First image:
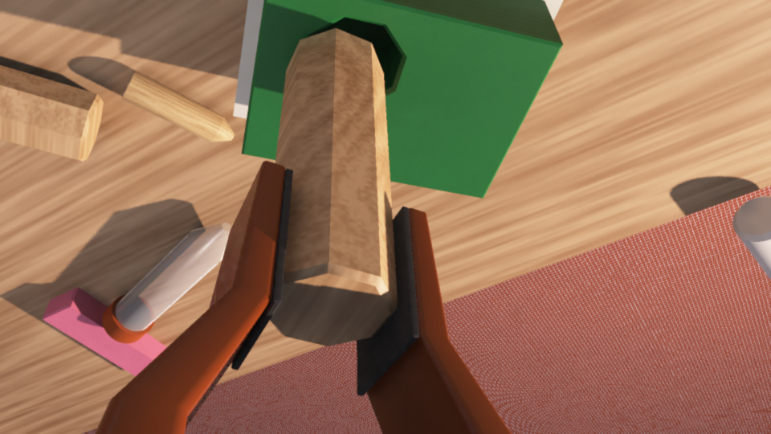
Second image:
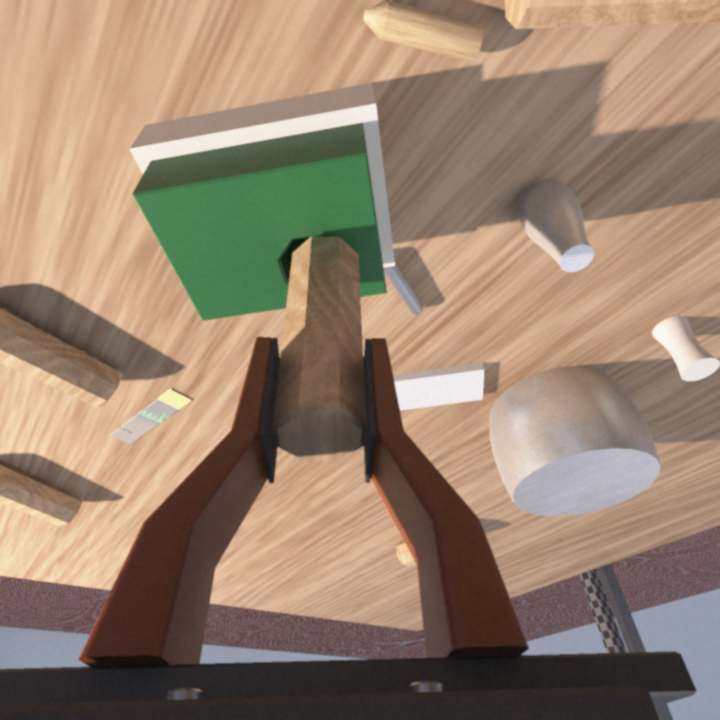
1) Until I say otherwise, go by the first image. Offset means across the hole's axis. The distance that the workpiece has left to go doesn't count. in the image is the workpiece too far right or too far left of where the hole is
too far left

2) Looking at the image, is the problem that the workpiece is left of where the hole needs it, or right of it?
It's left of it.

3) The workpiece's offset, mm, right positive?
-4.5 mm

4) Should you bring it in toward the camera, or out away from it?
In toward the camera

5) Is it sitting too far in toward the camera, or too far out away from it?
Too far out away from it

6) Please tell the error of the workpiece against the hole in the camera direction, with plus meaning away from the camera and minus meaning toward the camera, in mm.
+0.8 mm
